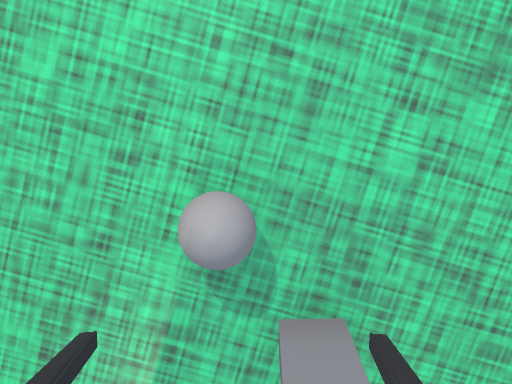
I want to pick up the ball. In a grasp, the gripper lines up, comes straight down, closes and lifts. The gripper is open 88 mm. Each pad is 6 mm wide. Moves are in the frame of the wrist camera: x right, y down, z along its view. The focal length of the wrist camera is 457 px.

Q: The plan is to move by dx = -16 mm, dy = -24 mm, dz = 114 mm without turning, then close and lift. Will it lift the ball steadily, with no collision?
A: Yes.
